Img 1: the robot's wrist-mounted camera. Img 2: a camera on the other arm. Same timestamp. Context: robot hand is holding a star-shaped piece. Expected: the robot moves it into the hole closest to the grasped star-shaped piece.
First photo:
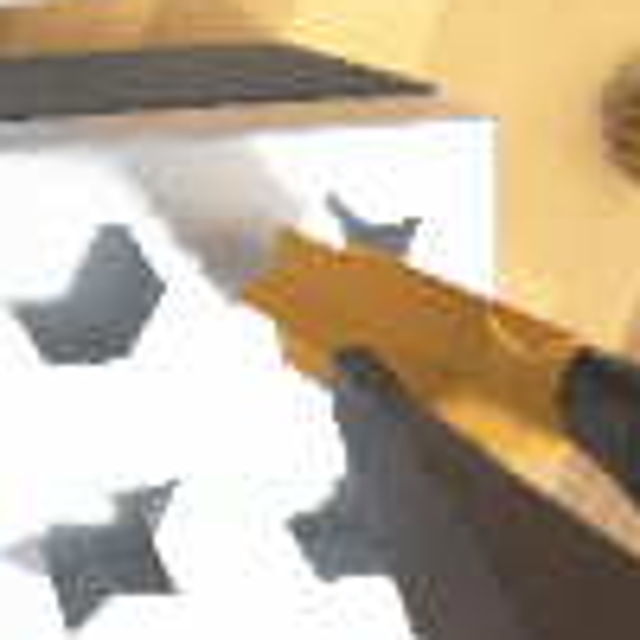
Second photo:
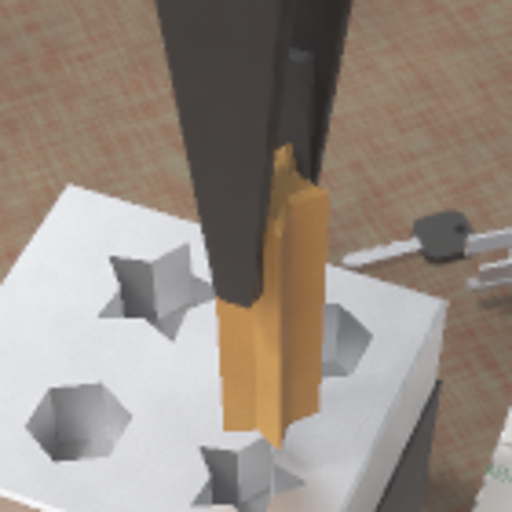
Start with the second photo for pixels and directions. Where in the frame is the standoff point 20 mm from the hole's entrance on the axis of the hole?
(243,415)
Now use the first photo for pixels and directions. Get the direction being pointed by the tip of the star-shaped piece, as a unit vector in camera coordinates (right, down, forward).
[-0.14, -0.20, 0.97]
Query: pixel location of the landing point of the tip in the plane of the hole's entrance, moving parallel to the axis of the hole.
(283,275)
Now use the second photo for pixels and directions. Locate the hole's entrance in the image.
(245,478)
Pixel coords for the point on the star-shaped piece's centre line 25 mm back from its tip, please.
(267,334)
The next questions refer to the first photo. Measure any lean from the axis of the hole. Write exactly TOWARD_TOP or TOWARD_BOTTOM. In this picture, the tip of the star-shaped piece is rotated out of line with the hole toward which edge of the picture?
TOWARD_BOTTOM
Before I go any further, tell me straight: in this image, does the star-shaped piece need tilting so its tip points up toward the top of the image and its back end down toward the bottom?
Yes
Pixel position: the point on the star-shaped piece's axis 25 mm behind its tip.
(369,326)
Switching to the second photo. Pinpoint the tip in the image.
(268,411)
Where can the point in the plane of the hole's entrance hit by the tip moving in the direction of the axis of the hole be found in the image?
(268,439)
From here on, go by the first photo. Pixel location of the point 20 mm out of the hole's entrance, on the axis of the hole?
(401,304)
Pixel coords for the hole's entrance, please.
(356,272)
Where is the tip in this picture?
(299,289)
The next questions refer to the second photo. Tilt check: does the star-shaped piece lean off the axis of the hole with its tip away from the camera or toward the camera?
away
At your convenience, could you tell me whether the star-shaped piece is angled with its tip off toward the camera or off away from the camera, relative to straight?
Away
